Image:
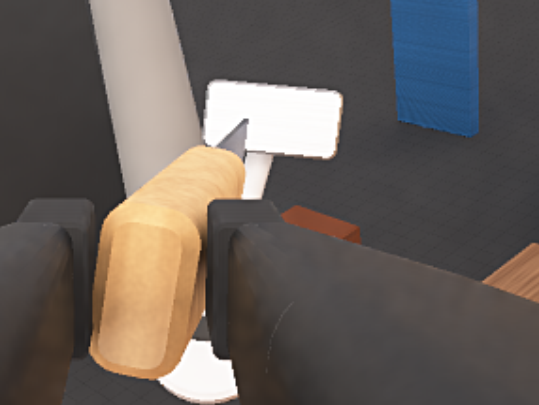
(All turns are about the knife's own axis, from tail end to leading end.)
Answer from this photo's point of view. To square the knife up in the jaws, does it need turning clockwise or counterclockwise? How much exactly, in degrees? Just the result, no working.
9 deg counterclockwise
